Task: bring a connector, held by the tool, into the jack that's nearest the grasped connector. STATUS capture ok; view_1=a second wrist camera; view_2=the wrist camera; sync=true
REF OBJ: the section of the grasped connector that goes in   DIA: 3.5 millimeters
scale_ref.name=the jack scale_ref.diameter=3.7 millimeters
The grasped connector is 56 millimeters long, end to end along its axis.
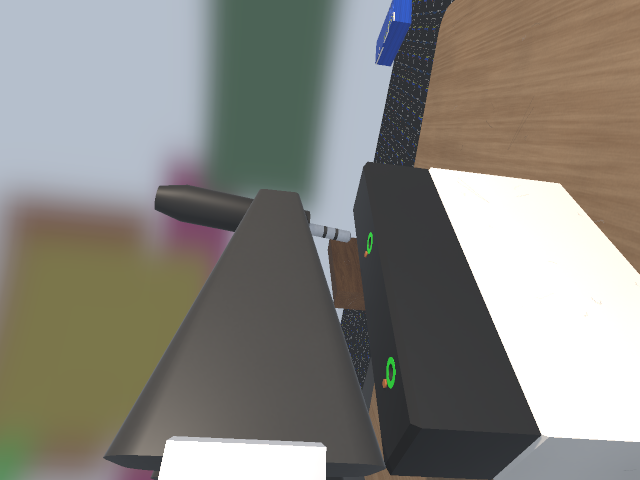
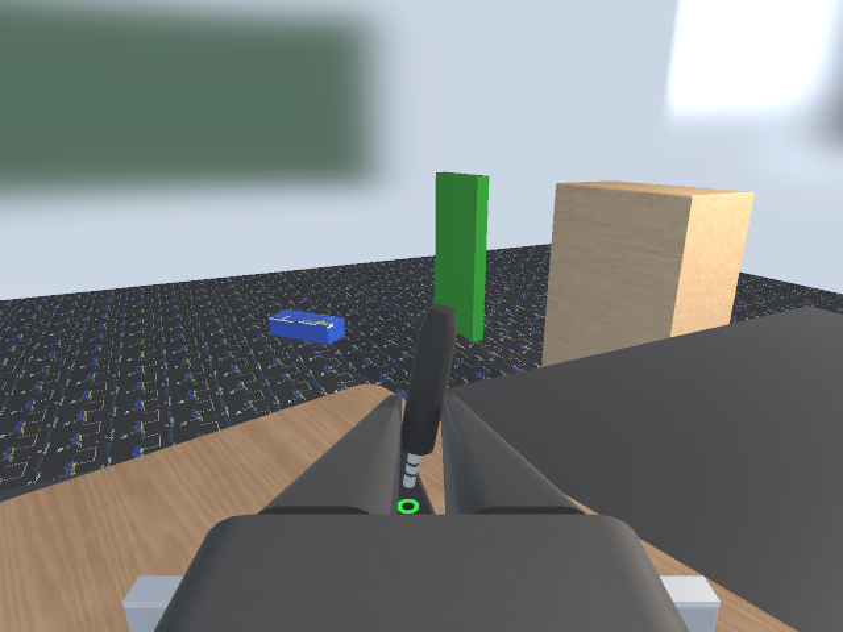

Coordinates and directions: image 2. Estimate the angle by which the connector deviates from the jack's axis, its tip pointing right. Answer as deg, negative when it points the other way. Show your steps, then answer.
Tip at (408, 485)
50 mm back along its center line: (438, 328)
If it were straight, that would be at (407, 325)
The difference has a component of 31.8 px right
At about 3.77 px/mm, that's 31.8 / 3.77 = 8.4 mm
Its rear end leans asin(8.4 / 50) = 10° that way, so its tip points left
Answer: -10
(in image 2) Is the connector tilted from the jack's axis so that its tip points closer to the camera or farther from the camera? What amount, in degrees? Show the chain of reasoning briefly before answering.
If it were straight, the connector would be seen about 54° from end-on
It's seen about 54° from end-on
Its rear end leans 54 - 54 = 0°
Answer: 0°
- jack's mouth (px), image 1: (369, 243)
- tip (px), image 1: (349, 237)
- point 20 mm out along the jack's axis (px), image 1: (304, 236)
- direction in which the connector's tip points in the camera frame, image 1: [0.95, 0.19, 0.24]
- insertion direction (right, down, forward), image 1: [0.99, 0.10, 0.10]
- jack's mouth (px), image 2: (408, 506)
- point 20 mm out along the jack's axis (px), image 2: (407, 447)
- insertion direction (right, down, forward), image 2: [0.00, 0.95, 0.31]
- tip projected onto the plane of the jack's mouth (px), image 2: (408, 503)
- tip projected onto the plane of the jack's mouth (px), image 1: (369, 239)
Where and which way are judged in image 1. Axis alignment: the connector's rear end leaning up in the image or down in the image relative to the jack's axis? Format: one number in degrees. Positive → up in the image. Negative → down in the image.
+5
